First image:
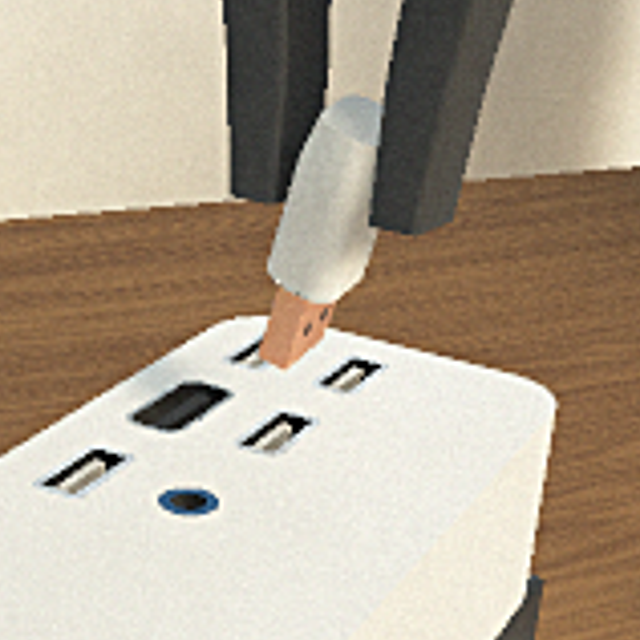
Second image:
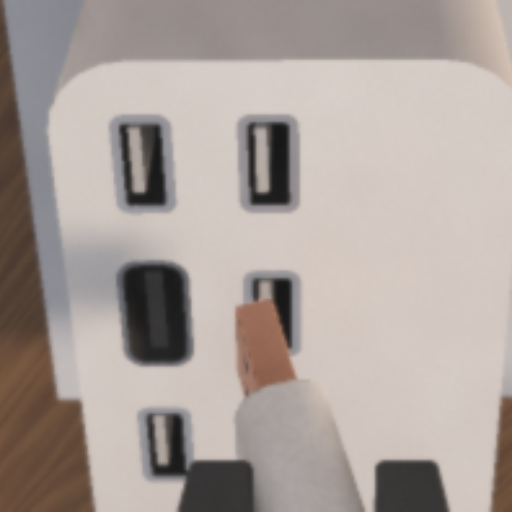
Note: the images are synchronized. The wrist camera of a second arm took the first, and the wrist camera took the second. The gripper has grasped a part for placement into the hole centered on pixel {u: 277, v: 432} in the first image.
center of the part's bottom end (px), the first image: x=290, y=347
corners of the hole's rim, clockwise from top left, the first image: x=239, y=444, x=281, y=412, x=313, y=420, x=272, y=453
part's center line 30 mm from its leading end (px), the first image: x=353, y=152
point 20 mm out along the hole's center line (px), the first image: x=285, y=292
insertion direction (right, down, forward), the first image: [-0.09, 0.83, 0.54]
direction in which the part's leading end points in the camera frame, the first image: [-0.30, 0.67, 0.68]
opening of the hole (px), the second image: x=272, y=314
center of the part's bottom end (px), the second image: x=253, y=334
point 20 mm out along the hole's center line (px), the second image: x=267, y=446
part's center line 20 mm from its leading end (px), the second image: x=298, y=485
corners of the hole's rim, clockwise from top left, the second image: x=252, y=277, x=291, y=277, x=292, y=349, x=254, y=349
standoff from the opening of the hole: 9.7 mm
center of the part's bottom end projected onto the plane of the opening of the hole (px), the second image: x=257, y=275
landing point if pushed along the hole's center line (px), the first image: x=287, y=412

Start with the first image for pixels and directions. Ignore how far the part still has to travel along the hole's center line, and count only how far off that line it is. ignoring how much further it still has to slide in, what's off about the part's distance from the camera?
it's too far

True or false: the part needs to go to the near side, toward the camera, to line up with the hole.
True

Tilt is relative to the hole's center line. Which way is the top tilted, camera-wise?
Toward the camera.

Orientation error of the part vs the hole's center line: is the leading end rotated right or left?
left

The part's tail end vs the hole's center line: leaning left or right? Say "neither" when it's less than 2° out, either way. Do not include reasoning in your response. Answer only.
right

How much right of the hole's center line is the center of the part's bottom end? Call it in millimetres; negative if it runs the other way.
+1.2

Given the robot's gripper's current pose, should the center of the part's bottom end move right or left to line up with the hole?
left
